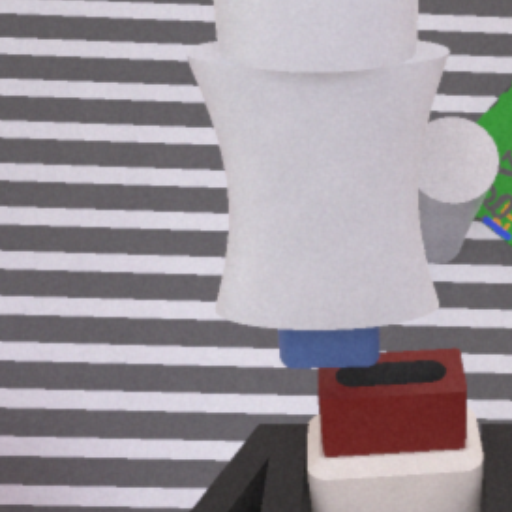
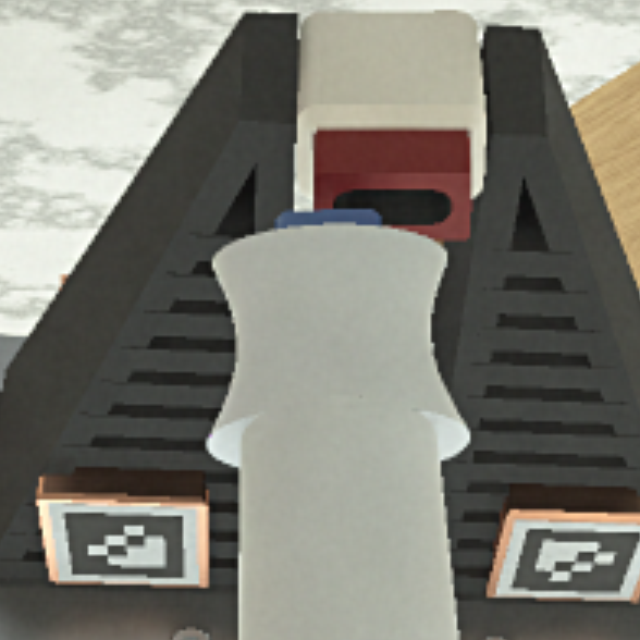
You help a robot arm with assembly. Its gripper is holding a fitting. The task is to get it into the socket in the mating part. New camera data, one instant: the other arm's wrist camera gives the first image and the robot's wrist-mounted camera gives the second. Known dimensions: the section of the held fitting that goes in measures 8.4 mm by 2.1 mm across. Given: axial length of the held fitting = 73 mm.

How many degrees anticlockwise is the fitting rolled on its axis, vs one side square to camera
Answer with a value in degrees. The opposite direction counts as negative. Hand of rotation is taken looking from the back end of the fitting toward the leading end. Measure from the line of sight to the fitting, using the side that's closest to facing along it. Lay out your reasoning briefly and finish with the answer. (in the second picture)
Across its leading end, its midline runs from (278,221) to (377,218)
Square to the camera, that would run from (278,222) to (377,218)
So it's rolled about 1° clockwise
=> -1

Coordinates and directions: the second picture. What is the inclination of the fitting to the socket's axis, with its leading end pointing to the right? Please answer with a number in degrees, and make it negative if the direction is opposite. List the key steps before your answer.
Leading end at (328,220)
30 mm back along its center line: (340,476)
If it were straight, that would be at (323,477)
The difference has a component of 17.2 px to the right
At about 14.81 px/mm, that's 17.2 / 14.81 = 1.2 mm
Its back end leans asin(1.2 / 30) = 2° that way, so its leading end points to the left
=> -2

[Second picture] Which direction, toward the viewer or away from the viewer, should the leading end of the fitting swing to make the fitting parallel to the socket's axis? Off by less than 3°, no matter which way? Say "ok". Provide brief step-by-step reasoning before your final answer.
If it were straight, the fitting would be seen about 34° from end-on
It's seen about 34° from end-on
Its back end leans 34 - 34 = 0°
=> ok

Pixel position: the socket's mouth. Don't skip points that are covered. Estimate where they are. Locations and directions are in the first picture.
(391,373)

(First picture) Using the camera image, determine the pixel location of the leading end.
(330,360)

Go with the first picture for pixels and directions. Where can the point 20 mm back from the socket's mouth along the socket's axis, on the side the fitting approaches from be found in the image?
(382,157)

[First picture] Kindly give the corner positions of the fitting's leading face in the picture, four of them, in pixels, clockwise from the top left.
(283,354), (376,352), (377,366), (282,368)

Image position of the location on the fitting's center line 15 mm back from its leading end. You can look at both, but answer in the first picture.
(324,200)

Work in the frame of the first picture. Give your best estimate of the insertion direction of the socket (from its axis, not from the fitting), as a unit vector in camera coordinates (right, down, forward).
[0.02, 0.80, 0.60]

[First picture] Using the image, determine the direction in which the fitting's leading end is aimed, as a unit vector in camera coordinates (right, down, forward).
[-0.02, 0.80, 0.60]

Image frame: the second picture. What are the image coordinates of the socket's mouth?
(392,207)

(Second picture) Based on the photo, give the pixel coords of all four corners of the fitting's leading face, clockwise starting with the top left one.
(278,210), (377,208), (377,229), (279,232)

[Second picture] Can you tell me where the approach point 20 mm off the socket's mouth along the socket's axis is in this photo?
(396,366)

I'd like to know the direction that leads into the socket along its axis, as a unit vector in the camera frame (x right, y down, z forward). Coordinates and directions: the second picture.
[0.00, -0.74, 0.67]

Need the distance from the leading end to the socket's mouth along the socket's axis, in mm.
1.7

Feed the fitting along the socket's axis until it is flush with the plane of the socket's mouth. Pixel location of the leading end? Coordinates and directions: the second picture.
(328,207)

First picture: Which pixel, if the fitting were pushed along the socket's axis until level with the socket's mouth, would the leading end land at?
(331,376)

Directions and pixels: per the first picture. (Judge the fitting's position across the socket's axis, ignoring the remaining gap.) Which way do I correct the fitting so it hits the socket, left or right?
right
